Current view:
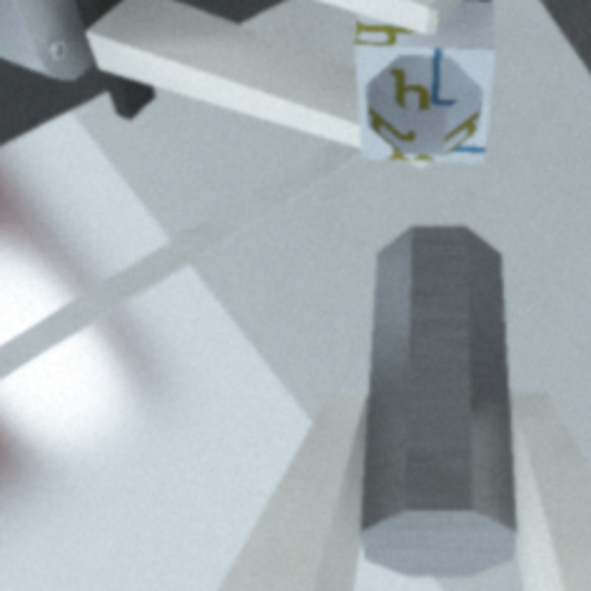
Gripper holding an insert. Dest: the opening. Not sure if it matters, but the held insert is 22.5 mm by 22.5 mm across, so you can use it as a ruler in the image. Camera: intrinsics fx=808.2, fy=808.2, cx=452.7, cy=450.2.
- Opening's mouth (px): (424, 108)
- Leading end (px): (439, 272)
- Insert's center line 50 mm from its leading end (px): (438, 511)
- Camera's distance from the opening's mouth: 18.9 cm
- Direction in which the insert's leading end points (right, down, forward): [-0.01, -0.84, 0.54]
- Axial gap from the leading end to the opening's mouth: 47.4 mm
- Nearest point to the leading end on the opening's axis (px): (420, 276)
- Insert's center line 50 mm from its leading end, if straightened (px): (438, 518)
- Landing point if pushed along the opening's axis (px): (440, 104)

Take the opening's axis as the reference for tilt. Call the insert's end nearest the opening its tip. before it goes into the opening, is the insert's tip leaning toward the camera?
no

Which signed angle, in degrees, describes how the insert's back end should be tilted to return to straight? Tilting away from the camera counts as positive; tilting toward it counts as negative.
+3°

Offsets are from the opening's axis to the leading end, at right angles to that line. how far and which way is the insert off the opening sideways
3.4 mm right

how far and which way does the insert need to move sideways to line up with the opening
3.4 mm left

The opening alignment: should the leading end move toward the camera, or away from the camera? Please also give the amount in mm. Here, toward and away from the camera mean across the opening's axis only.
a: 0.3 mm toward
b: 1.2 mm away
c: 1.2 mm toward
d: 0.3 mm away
b
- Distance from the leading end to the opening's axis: 3.6 mm
